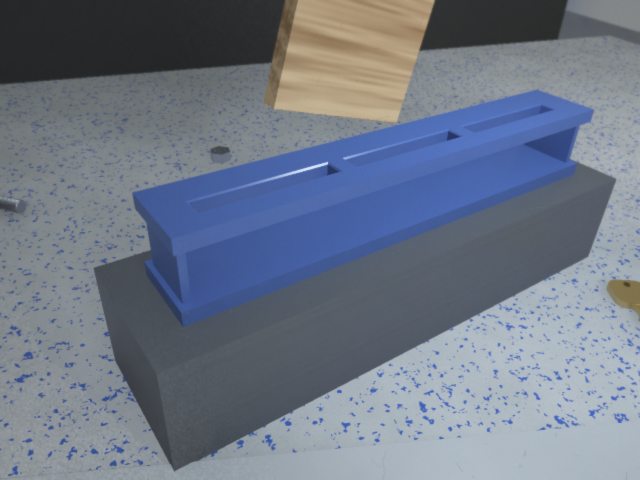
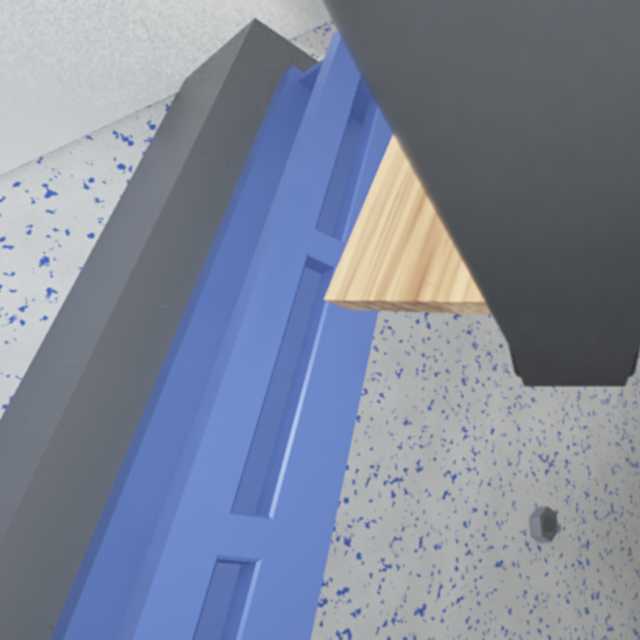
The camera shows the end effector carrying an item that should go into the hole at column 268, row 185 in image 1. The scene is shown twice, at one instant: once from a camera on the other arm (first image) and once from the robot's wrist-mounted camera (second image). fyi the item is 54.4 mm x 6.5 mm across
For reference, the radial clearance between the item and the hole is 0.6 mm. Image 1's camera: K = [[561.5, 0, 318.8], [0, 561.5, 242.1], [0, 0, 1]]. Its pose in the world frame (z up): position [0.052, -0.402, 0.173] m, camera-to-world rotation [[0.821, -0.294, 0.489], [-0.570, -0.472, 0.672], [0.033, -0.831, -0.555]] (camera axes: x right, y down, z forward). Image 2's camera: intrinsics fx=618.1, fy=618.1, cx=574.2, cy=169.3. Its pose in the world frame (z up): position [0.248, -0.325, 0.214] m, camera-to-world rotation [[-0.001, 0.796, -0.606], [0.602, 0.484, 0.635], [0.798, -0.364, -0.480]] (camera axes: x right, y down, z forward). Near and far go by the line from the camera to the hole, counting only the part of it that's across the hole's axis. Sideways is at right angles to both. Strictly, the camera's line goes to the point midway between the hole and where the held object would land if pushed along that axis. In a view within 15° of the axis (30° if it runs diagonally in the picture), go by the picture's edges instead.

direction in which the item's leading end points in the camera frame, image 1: [-0.25, 0.89, 0.39]
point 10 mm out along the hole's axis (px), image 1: (267, 158)
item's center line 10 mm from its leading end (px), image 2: (405, 192)
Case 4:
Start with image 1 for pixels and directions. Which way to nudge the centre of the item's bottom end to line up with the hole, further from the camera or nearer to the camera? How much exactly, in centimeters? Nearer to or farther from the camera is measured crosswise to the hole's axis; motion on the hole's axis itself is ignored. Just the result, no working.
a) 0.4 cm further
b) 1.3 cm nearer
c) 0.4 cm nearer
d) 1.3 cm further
b
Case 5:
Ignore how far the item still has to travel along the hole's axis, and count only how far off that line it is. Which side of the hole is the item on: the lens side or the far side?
the far side
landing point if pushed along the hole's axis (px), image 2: (326, 224)
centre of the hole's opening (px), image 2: (353, 150)
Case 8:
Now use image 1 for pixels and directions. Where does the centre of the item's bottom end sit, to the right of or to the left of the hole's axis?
right
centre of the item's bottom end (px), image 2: (380, 196)
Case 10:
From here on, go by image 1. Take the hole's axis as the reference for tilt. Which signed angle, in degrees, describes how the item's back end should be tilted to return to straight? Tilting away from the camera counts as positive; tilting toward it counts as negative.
-10°
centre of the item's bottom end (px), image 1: (334, 114)
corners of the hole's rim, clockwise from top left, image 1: (188, 201), (327, 162), (339, 170), (198, 211)
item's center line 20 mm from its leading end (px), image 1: (350, 54)
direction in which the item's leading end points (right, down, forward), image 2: [-0.78, 0.12, 0.62]
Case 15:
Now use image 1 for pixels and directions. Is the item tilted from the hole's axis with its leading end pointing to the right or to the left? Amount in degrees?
13° left
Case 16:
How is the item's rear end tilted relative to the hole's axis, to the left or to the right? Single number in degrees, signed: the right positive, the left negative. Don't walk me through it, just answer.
13
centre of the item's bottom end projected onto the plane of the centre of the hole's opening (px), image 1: (331, 169)
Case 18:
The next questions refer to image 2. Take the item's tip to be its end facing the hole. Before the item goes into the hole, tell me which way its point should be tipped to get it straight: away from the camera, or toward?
Toward
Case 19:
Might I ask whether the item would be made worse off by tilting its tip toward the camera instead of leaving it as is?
No
